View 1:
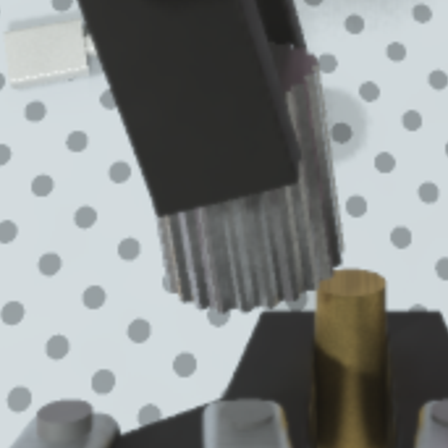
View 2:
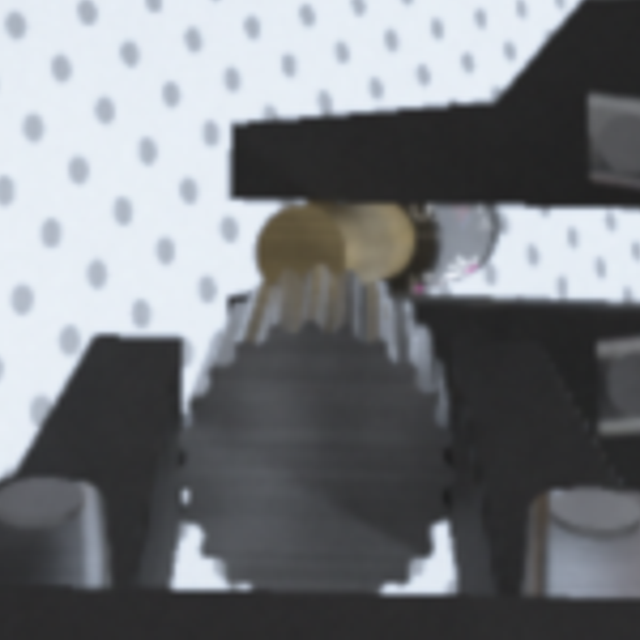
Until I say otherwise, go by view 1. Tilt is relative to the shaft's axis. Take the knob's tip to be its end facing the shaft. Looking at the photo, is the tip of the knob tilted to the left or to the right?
To the right.
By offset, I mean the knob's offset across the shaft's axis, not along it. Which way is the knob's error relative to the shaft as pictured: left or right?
Left
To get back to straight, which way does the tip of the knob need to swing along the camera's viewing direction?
Toward the camera
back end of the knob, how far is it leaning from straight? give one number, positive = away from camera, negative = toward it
-9°
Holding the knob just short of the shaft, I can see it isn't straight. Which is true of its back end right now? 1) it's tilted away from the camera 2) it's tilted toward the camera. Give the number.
2
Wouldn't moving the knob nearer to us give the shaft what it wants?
No
